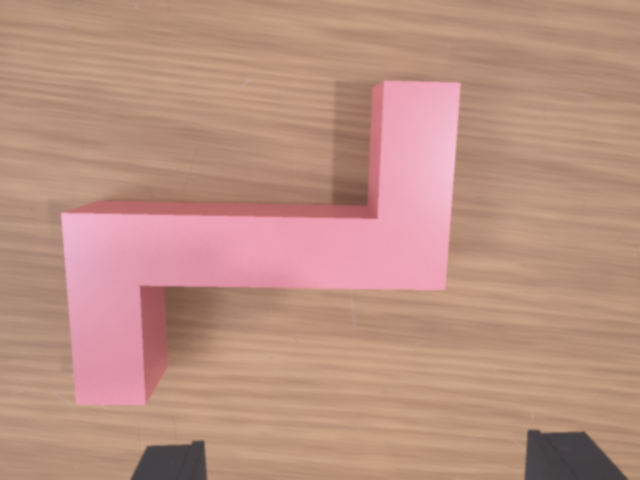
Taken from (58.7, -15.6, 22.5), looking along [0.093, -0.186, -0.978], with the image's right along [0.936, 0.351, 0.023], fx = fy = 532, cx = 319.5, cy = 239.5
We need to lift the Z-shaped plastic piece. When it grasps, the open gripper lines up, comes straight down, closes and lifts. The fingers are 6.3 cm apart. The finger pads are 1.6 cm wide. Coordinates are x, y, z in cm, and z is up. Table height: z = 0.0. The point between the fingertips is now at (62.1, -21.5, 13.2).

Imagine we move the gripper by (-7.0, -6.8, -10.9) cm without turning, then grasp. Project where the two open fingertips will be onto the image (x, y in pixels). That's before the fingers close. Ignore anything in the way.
(40, 393) and (195, 388)

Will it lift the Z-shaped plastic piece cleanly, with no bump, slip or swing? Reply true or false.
true
